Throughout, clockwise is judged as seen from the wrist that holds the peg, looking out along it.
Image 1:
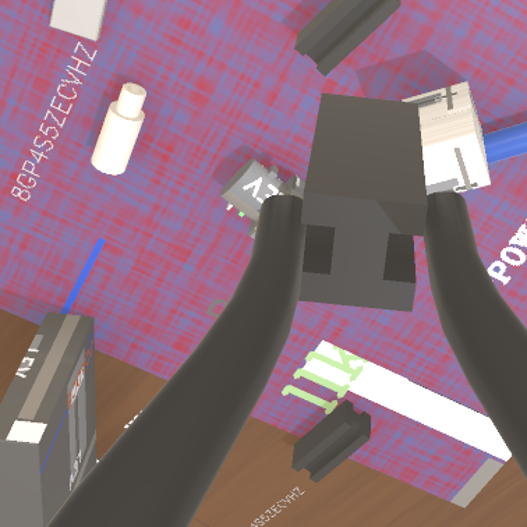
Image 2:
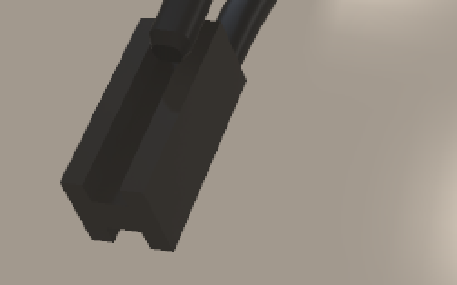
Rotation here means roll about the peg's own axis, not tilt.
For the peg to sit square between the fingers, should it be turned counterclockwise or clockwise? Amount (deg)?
counterclockwise, 7.0 deg
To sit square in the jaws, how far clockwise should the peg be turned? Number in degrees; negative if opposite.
-7.0
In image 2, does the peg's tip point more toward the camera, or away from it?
toward
